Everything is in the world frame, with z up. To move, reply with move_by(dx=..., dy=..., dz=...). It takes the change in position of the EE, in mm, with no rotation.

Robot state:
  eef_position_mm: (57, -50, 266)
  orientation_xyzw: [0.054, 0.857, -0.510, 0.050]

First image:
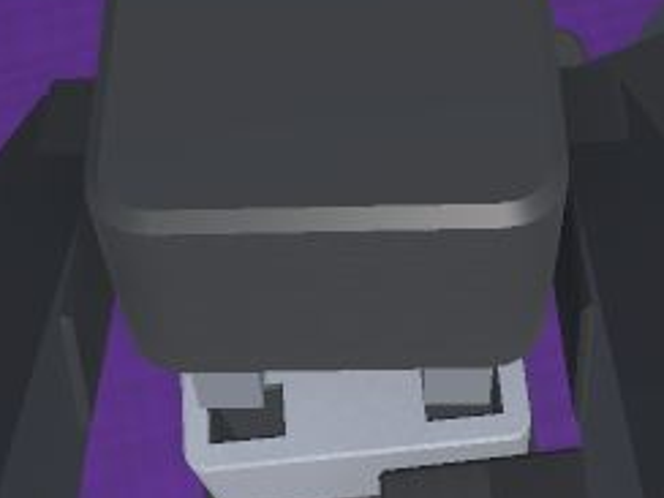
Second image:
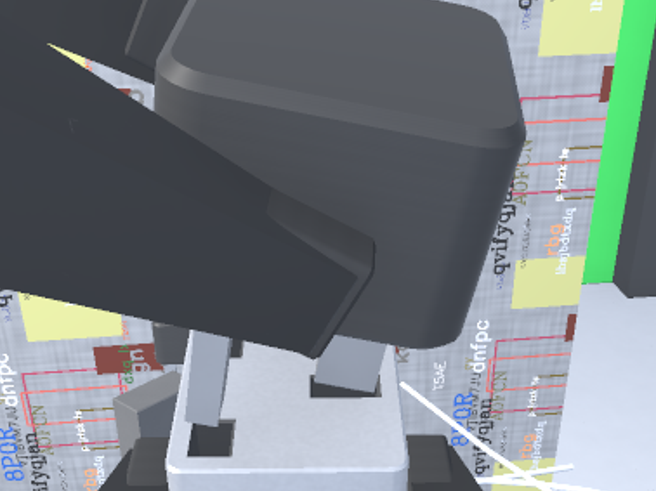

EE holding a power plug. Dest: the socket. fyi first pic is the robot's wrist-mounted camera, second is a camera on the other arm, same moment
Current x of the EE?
57 mm
